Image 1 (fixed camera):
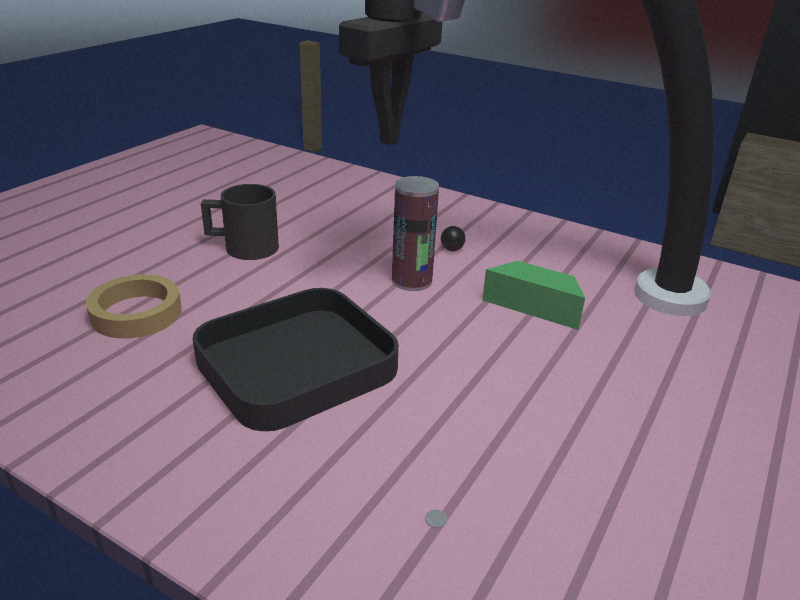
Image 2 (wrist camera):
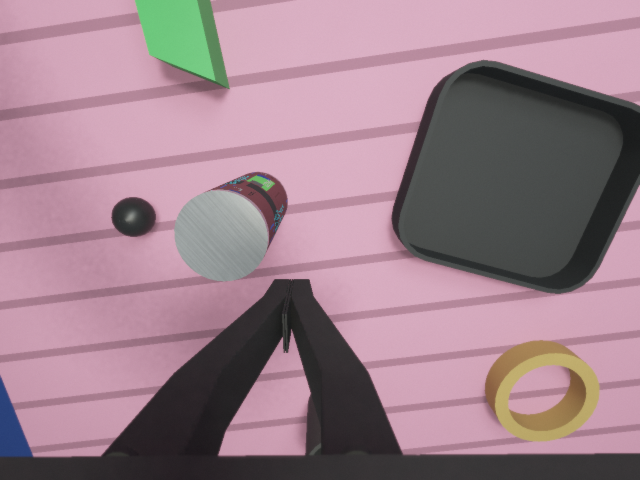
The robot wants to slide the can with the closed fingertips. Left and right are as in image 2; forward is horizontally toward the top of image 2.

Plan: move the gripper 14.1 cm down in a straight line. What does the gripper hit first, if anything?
The can
